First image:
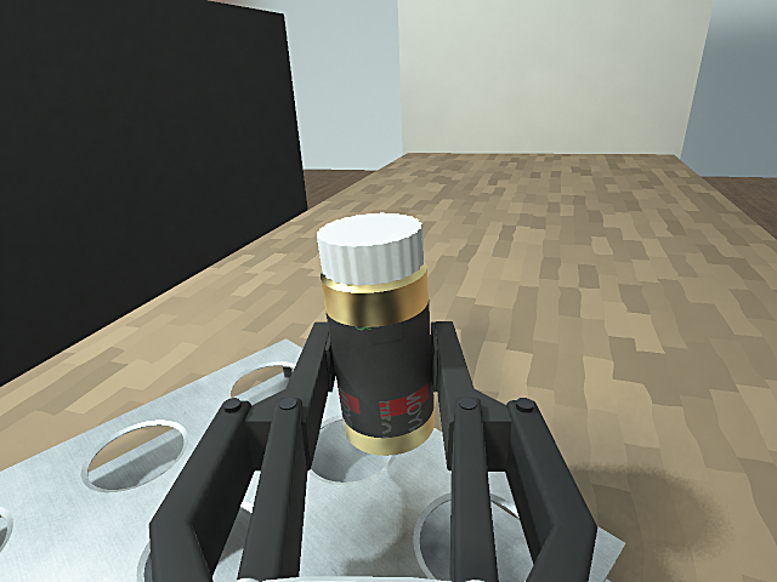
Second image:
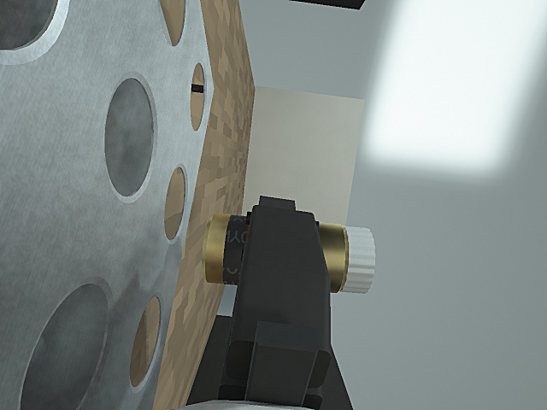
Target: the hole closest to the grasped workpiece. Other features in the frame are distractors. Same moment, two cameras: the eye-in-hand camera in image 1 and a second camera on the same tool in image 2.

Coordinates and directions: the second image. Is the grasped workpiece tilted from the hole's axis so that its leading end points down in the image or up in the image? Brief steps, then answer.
Leading end at (208,247)
50 mm back along its center line: (307,255)
If it were straight, that would be at (307,258)
The difference has a component of 3.1 px up in the image
At about 2.01 px/mm, that's 3.1 / 2.01 = 1.5 mm
Its rear end leans asin(1.5 / 50) = 2° that way, so its leading end points down in the image
=> Down

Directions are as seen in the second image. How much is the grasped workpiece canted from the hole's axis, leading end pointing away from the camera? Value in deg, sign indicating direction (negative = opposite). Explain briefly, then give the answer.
If it were straight, the grasped workpiece would be seen about 82° from end-on
It's seen about 80° from end-on
Its rear end leans 82 - 80 = 2° towards the camera, so its leading end points away from the camera
=> 2
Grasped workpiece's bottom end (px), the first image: (389,425)
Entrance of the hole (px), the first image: (349,445)
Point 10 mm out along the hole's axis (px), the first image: (347,427)
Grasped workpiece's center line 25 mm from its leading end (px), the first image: (384,371)
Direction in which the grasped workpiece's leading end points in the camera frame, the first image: [0.08, 0.90, 0.43]
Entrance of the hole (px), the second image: (177,203)
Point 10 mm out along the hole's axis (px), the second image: (197,206)
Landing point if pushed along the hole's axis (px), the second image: (172,243)
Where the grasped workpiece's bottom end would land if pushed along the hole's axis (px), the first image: (391,461)
